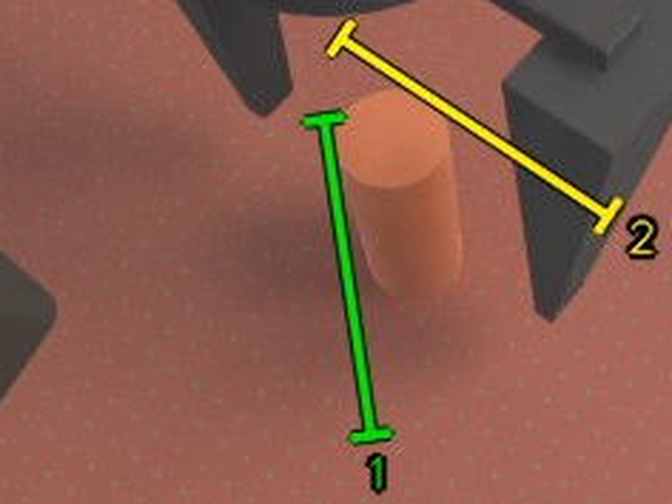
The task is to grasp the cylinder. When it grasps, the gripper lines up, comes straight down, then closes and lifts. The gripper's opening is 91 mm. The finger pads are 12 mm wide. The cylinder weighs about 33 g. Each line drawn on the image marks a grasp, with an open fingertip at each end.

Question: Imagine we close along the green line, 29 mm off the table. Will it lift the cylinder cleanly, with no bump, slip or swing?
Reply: No.
